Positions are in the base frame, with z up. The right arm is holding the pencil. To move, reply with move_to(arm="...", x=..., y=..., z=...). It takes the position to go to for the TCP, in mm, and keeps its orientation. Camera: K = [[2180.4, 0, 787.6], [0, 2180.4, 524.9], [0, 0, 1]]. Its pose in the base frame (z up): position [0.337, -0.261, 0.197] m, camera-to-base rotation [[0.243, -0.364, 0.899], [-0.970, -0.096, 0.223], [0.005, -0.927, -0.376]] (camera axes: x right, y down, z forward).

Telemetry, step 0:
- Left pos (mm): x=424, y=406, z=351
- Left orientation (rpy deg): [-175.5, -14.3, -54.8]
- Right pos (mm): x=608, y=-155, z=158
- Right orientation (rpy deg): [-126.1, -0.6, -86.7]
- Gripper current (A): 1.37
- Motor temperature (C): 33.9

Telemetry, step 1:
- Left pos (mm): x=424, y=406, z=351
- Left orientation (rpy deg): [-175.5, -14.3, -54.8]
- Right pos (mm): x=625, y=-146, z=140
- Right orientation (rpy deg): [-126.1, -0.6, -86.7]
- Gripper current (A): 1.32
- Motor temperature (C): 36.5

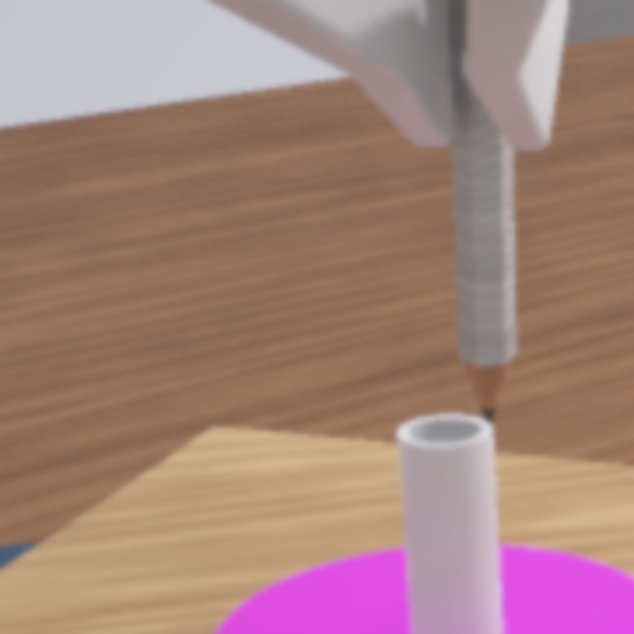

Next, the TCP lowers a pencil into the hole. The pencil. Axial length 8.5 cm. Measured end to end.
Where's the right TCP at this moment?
x=625, y=-146, z=140

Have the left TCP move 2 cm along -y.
move_to(arm="left", x=424, y=386, z=351)

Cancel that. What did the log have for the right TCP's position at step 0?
x=608, y=-155, z=158
